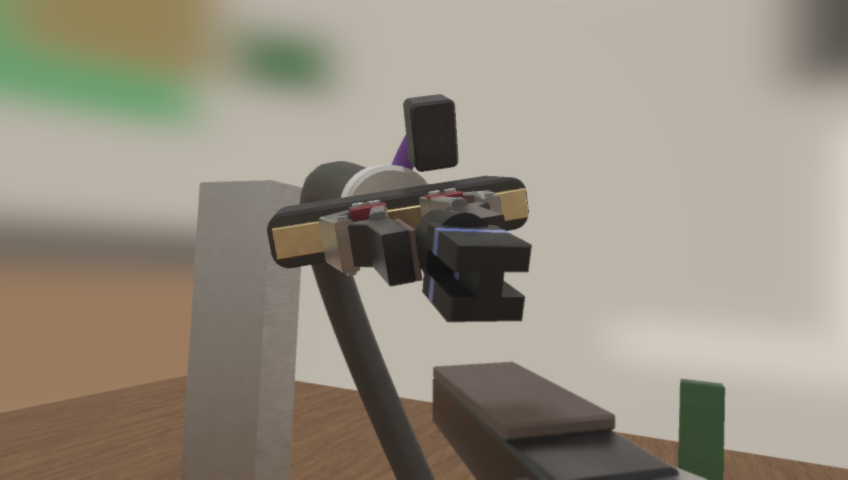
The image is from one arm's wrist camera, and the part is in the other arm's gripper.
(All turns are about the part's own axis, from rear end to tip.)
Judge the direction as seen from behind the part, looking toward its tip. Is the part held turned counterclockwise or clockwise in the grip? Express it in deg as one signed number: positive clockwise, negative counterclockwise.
-12

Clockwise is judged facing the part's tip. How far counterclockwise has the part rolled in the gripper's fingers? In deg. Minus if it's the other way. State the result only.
-12
